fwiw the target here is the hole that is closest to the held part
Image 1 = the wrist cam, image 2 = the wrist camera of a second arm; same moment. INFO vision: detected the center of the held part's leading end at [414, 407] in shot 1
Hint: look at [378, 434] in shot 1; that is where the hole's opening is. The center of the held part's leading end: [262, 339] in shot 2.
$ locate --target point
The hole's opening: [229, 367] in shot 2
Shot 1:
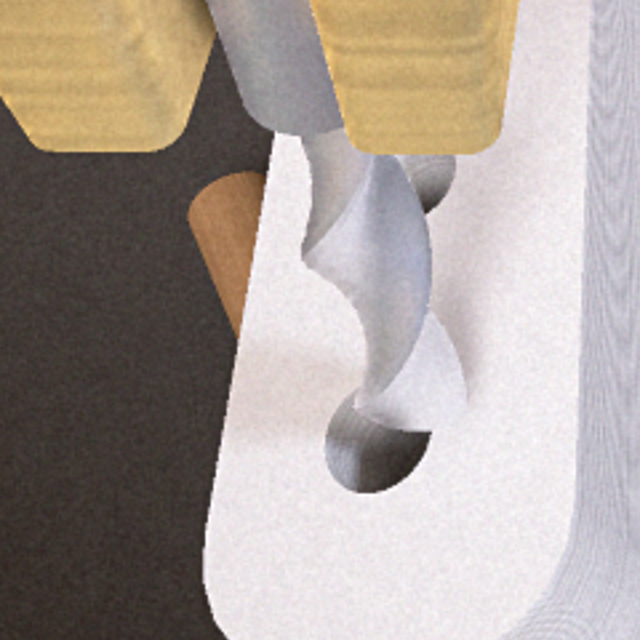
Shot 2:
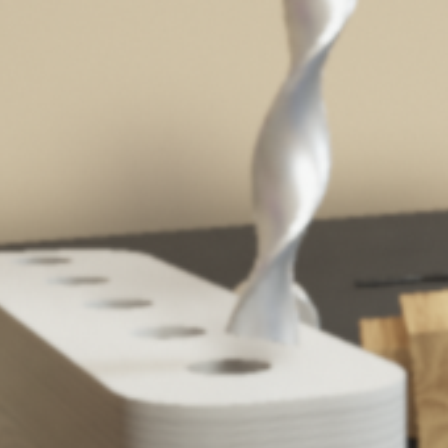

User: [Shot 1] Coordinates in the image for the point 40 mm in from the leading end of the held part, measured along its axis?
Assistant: [324, 105]

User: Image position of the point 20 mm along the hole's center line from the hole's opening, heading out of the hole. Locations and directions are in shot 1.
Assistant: [263, 350]

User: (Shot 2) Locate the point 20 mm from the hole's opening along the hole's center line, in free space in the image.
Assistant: [224, 184]

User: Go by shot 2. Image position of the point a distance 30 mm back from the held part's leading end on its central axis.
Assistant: [305, 76]

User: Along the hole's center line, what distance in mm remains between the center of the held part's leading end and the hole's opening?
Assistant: 2.6 mm

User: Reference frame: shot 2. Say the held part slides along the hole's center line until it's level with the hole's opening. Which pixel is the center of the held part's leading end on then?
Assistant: [262, 362]

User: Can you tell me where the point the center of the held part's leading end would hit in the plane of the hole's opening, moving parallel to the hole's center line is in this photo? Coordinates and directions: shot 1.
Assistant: [426, 417]

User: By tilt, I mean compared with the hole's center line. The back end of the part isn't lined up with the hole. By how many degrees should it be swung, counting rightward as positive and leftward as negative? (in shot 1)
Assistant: -13.4°

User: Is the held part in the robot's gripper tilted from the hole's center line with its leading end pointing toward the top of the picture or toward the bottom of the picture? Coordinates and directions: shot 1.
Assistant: Down

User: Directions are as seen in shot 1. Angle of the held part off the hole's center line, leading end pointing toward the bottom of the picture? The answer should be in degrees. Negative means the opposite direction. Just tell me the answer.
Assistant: 8.4

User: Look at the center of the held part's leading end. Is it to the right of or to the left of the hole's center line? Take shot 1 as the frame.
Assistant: Right

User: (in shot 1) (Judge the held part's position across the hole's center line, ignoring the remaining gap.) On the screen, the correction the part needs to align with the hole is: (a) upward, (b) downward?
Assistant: (b) downward

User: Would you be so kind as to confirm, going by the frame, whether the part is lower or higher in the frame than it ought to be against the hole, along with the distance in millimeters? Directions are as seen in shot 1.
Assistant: Higher, 1.1 mm
